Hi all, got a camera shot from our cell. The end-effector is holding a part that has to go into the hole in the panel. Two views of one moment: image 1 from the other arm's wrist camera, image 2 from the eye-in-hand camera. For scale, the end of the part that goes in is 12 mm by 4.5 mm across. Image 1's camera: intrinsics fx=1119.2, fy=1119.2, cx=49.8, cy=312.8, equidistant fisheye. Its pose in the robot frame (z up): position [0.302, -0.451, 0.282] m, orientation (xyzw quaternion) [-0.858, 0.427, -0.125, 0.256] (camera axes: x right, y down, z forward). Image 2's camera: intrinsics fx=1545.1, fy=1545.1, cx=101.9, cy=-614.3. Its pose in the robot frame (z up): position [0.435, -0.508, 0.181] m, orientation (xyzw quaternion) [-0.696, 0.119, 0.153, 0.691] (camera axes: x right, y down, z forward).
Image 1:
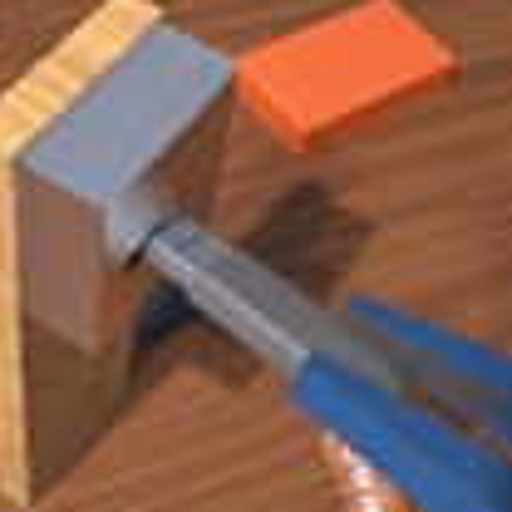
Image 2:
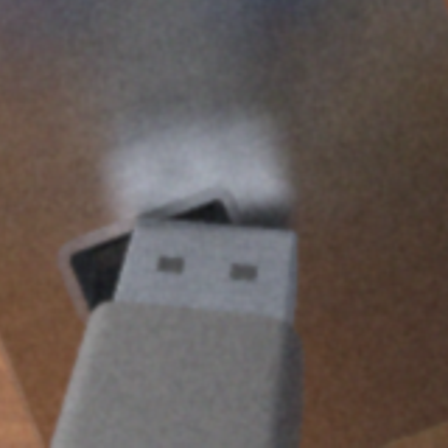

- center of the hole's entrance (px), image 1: (145, 246)
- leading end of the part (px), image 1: (163, 235)
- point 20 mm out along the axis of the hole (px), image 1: (237, 301)
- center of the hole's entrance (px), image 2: (156, 257)
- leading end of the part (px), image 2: (216, 251)
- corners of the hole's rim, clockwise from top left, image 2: (66, 254), (221, 195), (247, 260), (92, 318)
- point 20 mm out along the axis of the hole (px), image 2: (153, 440)
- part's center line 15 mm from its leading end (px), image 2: (190, 388)
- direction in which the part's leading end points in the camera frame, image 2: [0.19, -0.05, 0.98]
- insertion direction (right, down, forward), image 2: [0.05, -0.02, 1.00]
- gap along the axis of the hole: 1.0 mm
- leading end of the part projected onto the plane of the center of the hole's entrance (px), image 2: (216, 243)
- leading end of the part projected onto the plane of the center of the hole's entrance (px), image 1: (158, 232)
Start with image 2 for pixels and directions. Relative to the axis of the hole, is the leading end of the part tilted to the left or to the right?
right
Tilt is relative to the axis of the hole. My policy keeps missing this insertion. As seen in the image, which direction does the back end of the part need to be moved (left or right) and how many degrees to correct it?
Right, 8.3 degrees
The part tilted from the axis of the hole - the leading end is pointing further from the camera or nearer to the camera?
nearer
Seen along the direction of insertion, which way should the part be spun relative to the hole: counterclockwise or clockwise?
It should be spun counterclockwise.
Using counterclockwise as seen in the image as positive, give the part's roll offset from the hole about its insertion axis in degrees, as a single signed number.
-21.4
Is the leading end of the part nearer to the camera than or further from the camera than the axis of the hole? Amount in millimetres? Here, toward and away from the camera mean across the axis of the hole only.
nearer, 1.1 mm
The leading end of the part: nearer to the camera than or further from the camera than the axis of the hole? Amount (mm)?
nearer, 1.1 mm
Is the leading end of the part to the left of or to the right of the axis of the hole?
right
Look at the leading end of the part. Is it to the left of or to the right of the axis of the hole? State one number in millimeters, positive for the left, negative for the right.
-4.5
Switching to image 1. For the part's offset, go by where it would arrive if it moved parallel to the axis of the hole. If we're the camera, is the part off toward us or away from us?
away from us
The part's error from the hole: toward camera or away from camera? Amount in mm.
Away from camera, 3.1 mm.
